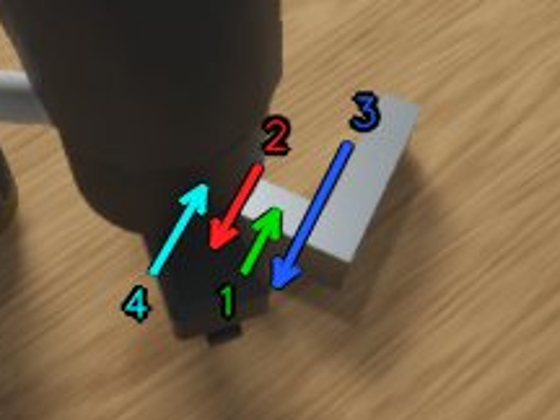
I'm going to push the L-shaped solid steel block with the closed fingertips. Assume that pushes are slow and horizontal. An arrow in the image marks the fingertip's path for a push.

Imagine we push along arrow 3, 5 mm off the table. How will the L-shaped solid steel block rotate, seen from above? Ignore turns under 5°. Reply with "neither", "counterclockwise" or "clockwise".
neither

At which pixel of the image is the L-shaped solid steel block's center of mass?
(317, 200)

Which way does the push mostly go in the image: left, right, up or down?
down
